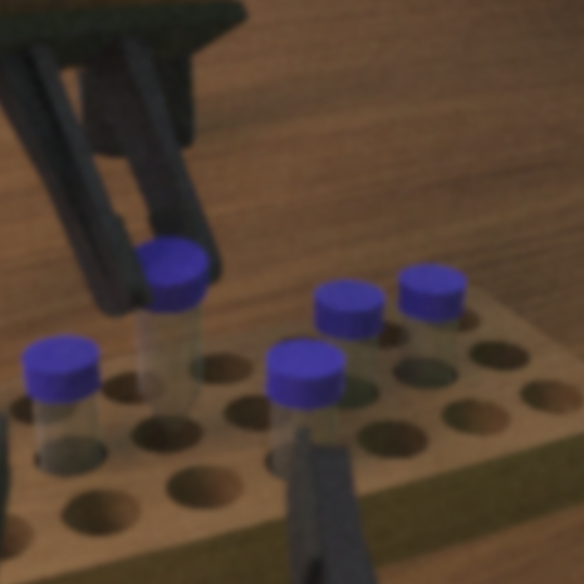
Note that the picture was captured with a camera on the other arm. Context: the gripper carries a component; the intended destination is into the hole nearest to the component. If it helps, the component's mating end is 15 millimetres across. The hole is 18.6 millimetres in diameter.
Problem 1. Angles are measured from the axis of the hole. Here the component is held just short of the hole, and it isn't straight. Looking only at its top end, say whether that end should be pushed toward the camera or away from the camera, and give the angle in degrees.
Away from the camera, 12°
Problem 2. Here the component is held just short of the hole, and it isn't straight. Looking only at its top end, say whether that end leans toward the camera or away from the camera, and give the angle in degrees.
Toward the camera, 12°
